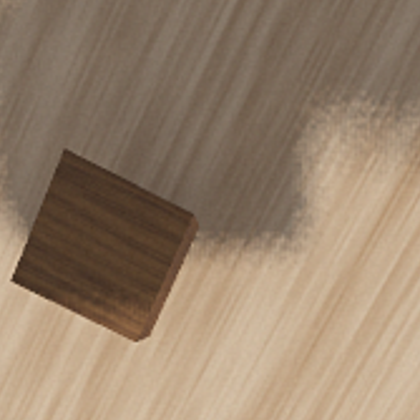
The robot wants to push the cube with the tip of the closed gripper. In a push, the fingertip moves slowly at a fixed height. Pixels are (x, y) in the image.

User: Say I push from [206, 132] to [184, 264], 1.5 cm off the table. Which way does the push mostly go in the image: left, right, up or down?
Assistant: down

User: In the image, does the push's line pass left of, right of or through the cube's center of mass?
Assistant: Right of it

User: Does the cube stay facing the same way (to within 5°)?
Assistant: No.
